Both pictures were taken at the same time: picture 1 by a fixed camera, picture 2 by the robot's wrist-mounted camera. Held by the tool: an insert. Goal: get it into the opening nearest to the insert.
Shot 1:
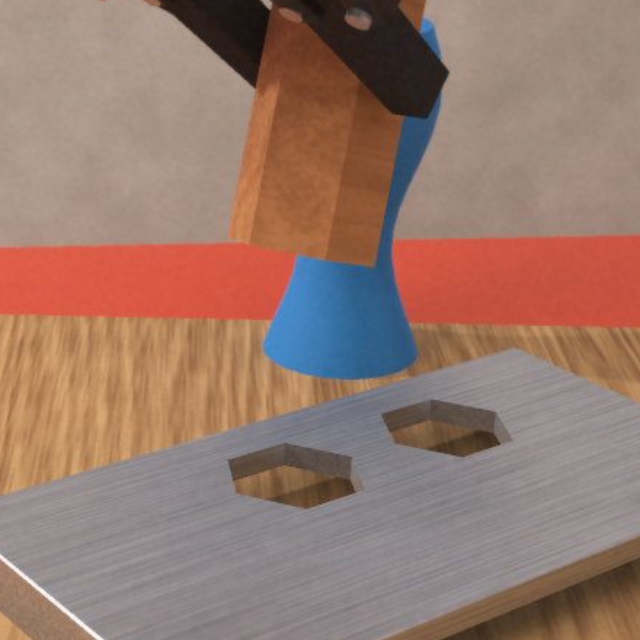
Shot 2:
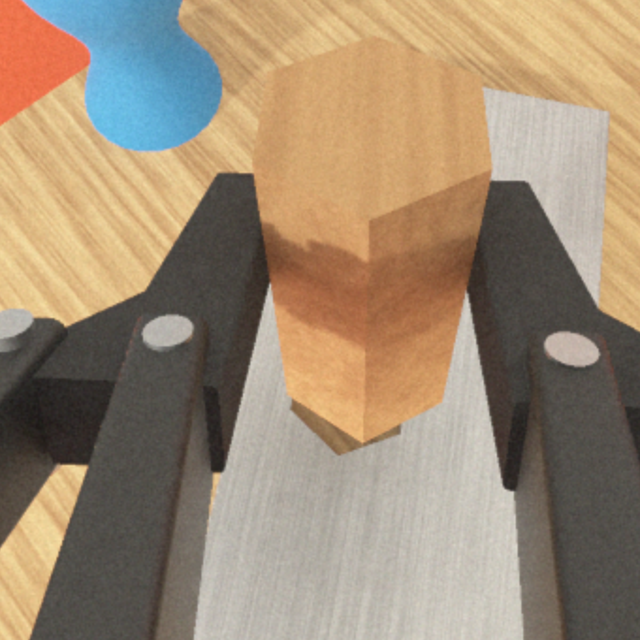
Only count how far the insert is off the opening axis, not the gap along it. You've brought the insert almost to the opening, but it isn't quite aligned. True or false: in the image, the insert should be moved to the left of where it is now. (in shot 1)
False
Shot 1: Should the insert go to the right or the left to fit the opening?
It should go to the right.
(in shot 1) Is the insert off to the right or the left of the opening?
It's off to the left.
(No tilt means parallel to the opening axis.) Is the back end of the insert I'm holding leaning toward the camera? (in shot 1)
No.
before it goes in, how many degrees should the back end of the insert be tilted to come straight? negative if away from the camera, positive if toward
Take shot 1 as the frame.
+16°
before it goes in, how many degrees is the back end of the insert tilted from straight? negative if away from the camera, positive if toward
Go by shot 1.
-16°
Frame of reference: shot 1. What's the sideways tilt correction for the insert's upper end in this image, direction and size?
Left, 8°
